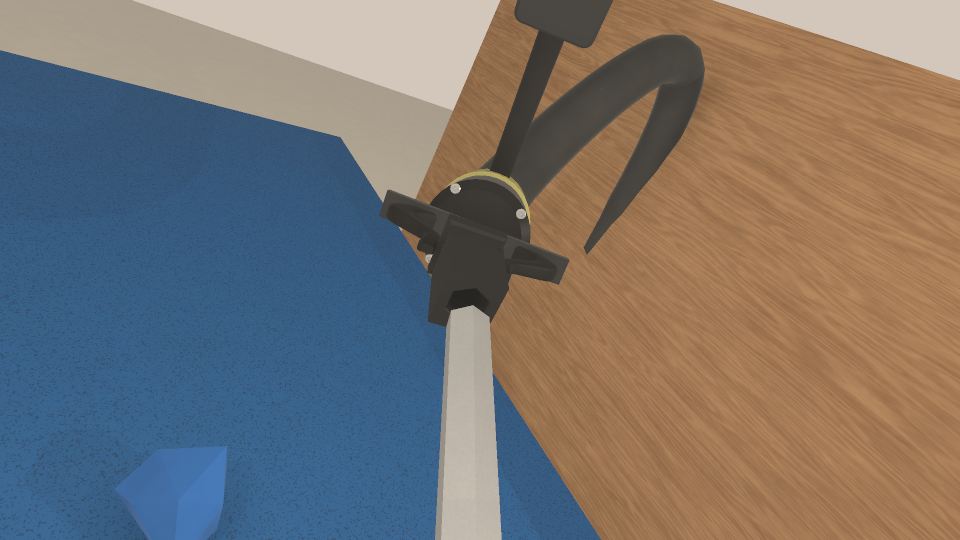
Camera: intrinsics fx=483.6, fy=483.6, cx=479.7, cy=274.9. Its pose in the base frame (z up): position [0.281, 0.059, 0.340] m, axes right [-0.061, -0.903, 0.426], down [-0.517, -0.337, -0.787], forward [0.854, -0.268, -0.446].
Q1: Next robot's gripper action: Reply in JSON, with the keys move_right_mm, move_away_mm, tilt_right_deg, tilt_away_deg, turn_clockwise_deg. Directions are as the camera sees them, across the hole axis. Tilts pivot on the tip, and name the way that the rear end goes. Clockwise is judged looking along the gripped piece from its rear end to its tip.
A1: {"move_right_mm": 0.0, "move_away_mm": 0.0, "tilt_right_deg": 1, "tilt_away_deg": -2, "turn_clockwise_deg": 8}

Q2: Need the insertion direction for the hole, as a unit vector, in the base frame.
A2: [1.00, 0.00, 0.06]

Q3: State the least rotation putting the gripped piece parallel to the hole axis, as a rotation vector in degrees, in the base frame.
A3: [0, 2, 0]

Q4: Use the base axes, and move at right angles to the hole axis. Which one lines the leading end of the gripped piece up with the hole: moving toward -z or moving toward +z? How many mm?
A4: 0.0 mm

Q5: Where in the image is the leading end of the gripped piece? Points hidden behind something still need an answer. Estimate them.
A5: (467, 321)

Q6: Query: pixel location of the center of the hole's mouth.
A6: (467, 305)

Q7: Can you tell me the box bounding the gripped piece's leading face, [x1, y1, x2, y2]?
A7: [448, 306, 487, 335]

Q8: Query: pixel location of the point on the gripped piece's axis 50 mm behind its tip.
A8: (467, 461)

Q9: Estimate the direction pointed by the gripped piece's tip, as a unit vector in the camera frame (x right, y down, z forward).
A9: [-0.02, -0.59, 0.81]

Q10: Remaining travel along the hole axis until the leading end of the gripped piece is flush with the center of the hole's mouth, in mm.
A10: 8.0 mm

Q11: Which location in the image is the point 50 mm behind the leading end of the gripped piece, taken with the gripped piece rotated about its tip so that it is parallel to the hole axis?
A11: (470, 457)

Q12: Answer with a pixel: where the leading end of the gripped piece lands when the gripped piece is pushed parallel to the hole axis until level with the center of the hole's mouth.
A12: (467, 305)

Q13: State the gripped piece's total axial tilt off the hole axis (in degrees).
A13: 2°
